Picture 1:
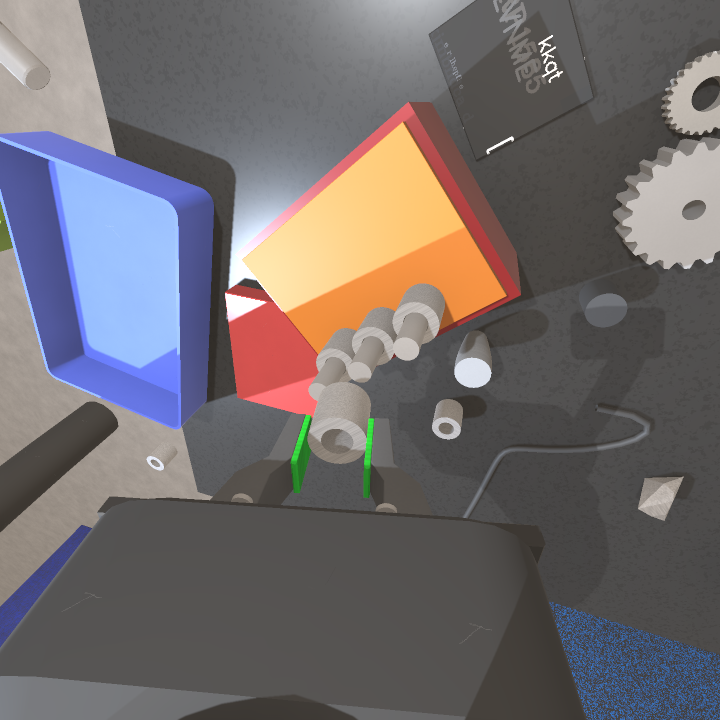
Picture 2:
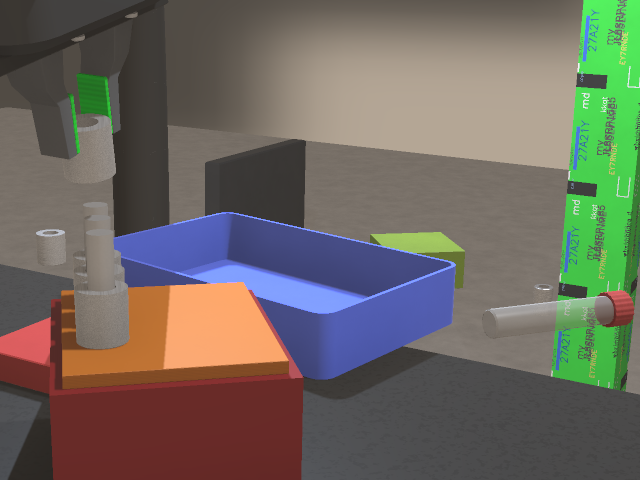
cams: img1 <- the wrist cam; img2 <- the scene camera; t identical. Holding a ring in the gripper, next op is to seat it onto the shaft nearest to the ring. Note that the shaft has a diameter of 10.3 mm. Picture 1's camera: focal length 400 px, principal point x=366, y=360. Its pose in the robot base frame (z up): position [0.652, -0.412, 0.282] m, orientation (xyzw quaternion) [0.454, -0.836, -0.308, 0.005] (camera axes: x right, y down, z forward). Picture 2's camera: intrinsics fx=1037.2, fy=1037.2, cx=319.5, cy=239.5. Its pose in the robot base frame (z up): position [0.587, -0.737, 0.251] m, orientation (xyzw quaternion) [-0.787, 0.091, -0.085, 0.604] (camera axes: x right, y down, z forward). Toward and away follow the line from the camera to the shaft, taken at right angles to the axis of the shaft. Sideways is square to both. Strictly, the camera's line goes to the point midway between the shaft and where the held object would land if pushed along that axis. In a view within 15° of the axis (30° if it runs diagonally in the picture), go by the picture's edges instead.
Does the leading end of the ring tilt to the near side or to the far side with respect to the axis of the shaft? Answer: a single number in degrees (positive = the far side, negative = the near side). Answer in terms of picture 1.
7
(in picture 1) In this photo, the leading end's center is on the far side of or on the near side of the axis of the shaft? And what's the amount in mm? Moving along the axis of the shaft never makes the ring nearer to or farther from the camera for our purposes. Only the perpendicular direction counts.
3 mm to the far side
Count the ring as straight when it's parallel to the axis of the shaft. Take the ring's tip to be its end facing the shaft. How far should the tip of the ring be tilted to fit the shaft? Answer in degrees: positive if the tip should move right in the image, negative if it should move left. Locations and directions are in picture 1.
+10°
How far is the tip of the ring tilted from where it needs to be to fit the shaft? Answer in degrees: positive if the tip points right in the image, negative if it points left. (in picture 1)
-10°
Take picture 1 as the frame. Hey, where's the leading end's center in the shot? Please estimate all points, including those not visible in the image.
x=344, y=403
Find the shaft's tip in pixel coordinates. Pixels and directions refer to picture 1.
x=359, y=372
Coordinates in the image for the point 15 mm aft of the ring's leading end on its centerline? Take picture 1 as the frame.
x=339, y=428
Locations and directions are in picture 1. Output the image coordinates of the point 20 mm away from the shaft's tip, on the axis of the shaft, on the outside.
x=344, y=401
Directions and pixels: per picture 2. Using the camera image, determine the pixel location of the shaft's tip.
x=97, y=217
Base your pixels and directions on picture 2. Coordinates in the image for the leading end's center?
x=90, y=174
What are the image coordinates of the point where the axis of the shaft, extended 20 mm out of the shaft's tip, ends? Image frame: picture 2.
x=95, y=168
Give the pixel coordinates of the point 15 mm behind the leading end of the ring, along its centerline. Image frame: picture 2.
x=86, y=138
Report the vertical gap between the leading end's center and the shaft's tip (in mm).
17
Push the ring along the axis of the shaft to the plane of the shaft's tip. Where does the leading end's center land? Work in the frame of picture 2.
x=91, y=216
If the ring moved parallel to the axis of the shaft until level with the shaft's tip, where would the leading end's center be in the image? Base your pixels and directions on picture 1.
x=357, y=378
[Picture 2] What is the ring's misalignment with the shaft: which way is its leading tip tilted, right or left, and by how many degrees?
Right, 4 degrees
